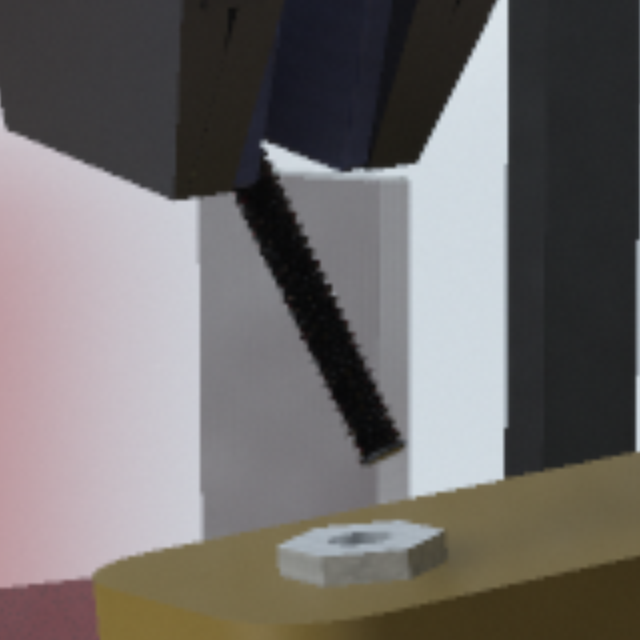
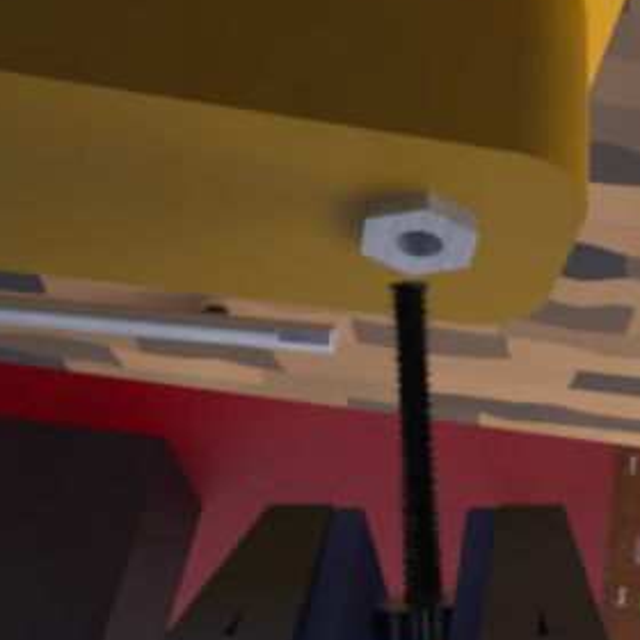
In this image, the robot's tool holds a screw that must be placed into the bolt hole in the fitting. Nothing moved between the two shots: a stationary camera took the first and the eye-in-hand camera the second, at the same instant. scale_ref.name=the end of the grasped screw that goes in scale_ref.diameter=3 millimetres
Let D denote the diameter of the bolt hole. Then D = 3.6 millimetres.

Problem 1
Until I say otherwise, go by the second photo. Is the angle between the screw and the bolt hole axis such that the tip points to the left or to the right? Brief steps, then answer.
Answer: Tip at [408, 283]
20 mm back along its center line: [422, 565]
If it were straight, that would be at [384, 557]
The difference has a component of 40.1 px to the right
At about 15.33 px/mm, that's 40.1 / 15.33 = 2.6 mm
Its rear end leans asin(2.6 / 20) = 7° that way, so its tip points to the left
Answer: left

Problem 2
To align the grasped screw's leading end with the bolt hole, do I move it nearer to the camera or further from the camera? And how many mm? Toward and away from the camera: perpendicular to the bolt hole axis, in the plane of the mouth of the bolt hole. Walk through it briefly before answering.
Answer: The second photo: tip at [408, 283], bolt hole at [418, 244]
The first photo: tip at [385, 456], bolt hole at [361, 538]
Let g be the gap along the axis, d the offset away from the second photo's camera, and s the offset to the right in the second photo
s ≈ -0.5 mm
In the second photo it looks 2.8 mm out along the axis: 0.85 g + 0.53 d = 2.8
In the first photo it looks 1.7 mm across the axis (right is positive): -0.58 d - 0.81 s = 1.7
Solving: g = 4.7 mm, d = -2.2 mm
Answer: 2.2 mm further

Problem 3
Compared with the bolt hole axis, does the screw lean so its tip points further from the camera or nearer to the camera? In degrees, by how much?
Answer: 25° nearer
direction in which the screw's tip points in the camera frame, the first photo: [0.43, 0.90, 0.00]
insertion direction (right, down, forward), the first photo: [0.07, 0.97, 0.25]
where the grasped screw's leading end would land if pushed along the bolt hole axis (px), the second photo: [413, 226]
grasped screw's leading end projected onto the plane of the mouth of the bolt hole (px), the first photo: [392, 541]
